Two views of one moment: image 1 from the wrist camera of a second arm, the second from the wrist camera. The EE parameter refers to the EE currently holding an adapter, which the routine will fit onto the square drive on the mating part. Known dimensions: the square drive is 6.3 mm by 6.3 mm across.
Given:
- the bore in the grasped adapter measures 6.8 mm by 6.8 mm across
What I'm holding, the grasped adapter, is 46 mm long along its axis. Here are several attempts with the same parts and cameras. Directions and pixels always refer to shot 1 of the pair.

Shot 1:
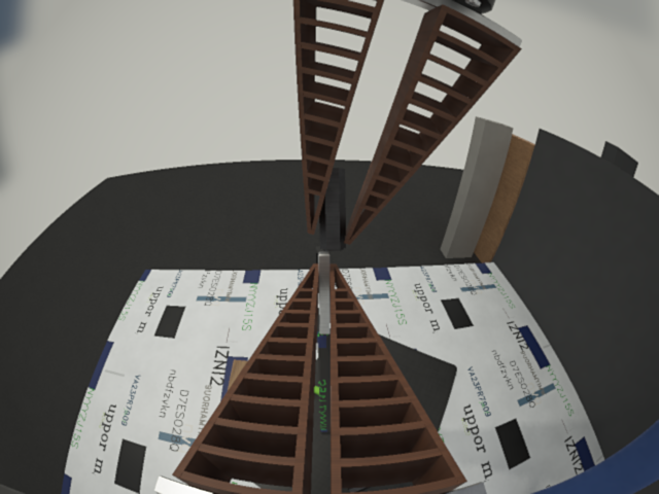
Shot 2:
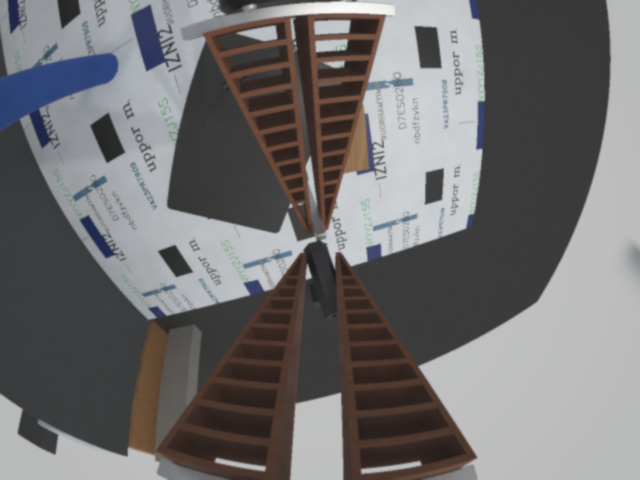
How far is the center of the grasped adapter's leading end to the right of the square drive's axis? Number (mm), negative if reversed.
5

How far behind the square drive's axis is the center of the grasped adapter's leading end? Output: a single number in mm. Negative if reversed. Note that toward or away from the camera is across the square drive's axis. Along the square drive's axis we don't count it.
7

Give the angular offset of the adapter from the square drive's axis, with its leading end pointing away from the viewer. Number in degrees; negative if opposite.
-2

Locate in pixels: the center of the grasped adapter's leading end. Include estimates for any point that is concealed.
(333, 248)

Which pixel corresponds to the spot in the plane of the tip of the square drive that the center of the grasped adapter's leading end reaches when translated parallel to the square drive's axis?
(333, 249)

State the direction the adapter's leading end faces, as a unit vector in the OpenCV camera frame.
[0.02, 0.98, 0.22]

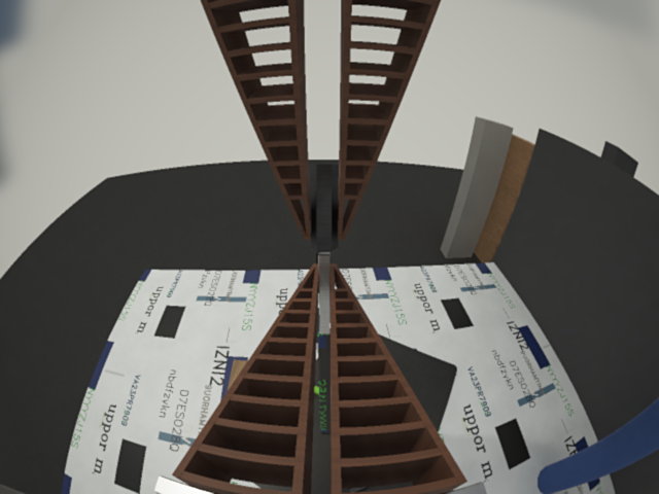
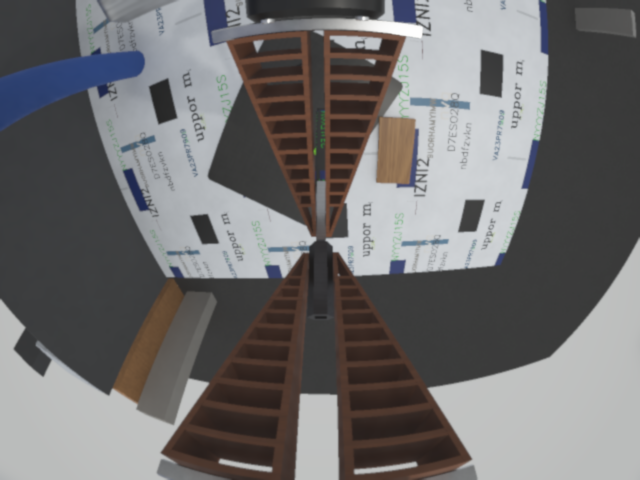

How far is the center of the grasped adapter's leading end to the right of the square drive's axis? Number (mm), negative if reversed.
0

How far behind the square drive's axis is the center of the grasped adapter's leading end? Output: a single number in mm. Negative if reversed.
0

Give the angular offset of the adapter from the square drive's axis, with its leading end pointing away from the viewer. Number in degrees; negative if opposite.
0

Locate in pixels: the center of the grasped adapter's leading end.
(324, 248)

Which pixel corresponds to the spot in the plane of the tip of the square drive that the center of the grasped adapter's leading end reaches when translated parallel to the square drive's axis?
(324, 252)

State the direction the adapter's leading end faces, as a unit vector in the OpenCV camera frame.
[0.00, 0.97, 0.26]

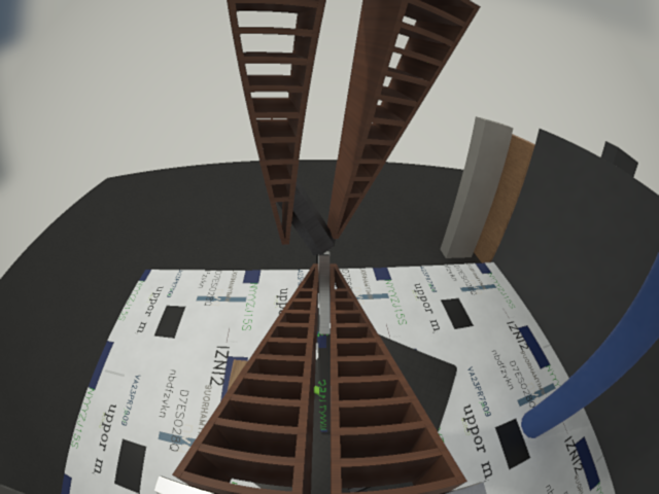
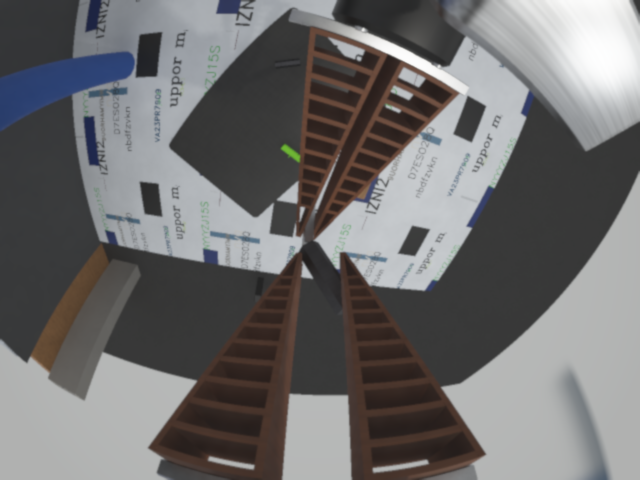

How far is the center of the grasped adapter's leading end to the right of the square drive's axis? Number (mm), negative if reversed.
0

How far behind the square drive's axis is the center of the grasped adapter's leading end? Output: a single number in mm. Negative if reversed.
-3

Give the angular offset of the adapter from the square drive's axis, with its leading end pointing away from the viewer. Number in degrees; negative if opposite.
10

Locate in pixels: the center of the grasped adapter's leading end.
(325, 247)

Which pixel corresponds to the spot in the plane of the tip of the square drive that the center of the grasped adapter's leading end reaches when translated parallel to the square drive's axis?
(325, 254)

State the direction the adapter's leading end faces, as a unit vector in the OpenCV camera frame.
[0.51, 0.78, 0.37]

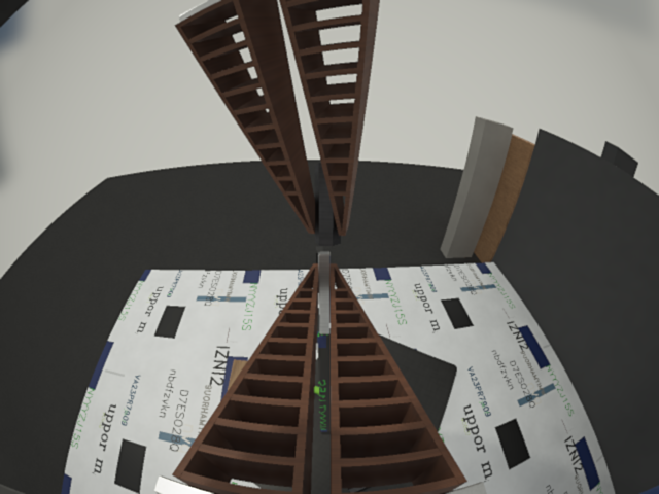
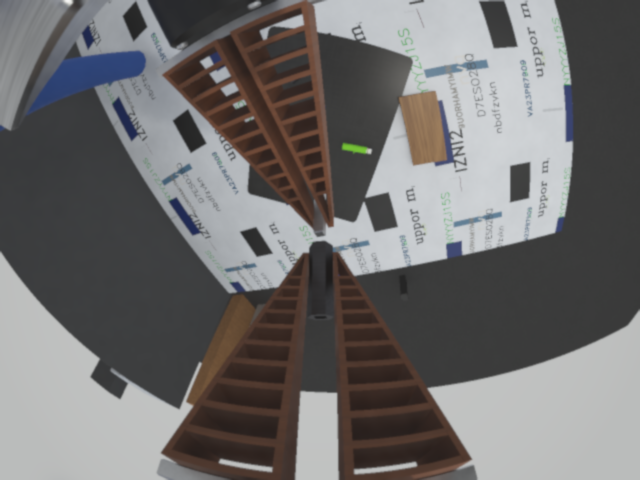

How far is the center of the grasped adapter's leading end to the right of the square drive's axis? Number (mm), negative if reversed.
2

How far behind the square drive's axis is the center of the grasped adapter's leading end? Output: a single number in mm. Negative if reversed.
8

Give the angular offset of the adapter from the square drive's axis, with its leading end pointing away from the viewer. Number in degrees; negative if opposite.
0

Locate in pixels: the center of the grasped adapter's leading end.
(327, 243)

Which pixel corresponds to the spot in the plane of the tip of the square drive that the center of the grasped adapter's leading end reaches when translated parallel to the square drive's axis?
(327, 249)

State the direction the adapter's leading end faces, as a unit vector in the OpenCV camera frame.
[0.00, 0.97, 0.26]
